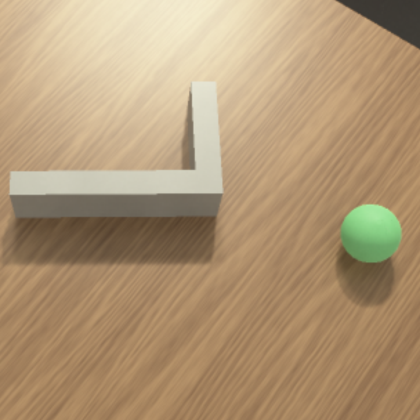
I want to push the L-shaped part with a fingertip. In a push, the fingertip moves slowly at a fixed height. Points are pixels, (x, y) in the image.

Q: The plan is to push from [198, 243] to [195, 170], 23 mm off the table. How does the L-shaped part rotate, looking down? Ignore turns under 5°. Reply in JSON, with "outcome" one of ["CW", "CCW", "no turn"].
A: {"outcome": "CCW"}
